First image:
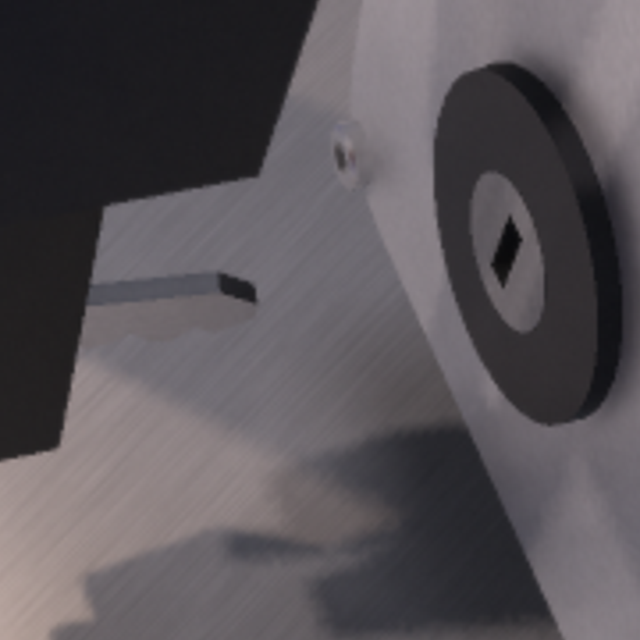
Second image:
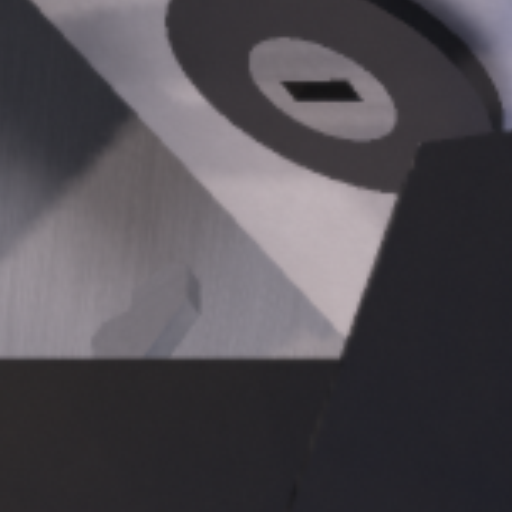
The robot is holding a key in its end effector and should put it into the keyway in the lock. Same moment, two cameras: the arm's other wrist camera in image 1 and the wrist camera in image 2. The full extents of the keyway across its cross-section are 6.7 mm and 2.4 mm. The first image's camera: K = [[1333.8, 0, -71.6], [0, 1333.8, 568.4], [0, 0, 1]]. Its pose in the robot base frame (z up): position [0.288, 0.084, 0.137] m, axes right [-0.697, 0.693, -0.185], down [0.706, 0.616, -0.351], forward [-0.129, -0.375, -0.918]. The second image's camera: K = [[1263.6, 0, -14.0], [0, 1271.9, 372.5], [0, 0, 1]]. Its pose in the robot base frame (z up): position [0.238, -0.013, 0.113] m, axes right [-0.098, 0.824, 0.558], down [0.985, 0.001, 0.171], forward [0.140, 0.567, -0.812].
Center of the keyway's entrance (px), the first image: [506, 252]
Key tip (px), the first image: [254, 300]
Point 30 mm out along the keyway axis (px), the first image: [118, 371]
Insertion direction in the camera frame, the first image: [0.96, -0.28, -0.08]
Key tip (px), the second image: [184, 273]
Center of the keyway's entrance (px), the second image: [320, 90]
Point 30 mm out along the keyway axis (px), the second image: [127, 425]
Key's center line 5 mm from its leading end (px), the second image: [147, 323]
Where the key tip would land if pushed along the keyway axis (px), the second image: [302, 69]
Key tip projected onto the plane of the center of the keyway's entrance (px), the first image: [493, 227]
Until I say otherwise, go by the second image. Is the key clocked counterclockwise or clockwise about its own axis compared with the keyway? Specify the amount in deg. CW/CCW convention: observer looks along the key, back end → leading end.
0°
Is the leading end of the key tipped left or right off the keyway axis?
Right
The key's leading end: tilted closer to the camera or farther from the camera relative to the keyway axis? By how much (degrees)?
10° farther
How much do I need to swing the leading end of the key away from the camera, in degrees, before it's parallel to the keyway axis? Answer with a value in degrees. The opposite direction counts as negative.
-10
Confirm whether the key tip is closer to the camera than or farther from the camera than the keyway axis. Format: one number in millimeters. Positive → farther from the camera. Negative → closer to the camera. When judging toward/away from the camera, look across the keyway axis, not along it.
-1.5
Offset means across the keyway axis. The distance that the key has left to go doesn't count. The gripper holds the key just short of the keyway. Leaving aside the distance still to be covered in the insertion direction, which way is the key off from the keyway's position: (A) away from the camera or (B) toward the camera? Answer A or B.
B
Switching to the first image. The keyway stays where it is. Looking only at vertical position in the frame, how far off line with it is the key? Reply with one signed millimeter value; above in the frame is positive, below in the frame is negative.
+2.1 mm
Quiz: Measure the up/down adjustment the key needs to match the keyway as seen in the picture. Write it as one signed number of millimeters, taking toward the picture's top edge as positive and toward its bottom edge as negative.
-2.1 mm
